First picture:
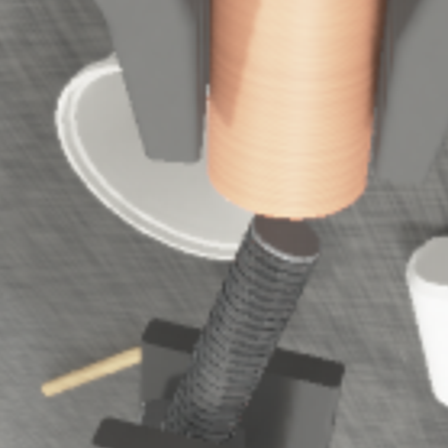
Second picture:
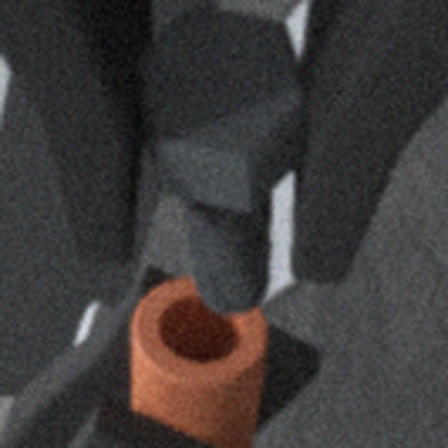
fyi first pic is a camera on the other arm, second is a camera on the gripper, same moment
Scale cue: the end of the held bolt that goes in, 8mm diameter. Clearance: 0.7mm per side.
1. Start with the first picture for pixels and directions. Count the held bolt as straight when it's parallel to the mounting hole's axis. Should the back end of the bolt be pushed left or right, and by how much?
Right, 18°

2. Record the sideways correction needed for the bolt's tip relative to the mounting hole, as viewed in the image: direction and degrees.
Left, 18°

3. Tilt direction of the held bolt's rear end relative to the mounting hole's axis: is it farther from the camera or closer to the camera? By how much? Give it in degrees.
closer, 1°

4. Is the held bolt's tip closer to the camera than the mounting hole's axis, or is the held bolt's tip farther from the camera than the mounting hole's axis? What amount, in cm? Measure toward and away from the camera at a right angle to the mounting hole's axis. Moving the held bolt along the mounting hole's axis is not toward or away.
farther, 0.29 cm

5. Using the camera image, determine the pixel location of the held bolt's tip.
[287, 233]

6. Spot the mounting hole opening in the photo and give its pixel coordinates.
[287, 175]

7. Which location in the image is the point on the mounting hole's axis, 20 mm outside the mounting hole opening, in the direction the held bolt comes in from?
[276, 342]

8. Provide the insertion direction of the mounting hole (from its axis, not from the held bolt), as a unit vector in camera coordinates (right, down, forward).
[0.10, -0.71, -0.70]

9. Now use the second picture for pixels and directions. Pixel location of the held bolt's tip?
[233, 280]

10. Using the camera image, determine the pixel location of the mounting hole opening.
[200, 328]

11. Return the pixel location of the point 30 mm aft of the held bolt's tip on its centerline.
[224, 132]

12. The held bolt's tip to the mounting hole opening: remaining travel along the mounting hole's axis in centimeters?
0.84 cm

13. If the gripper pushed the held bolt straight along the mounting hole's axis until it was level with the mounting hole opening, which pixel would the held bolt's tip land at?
[228, 331]

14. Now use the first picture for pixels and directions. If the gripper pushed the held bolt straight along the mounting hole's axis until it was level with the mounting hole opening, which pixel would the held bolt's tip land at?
[292, 159]
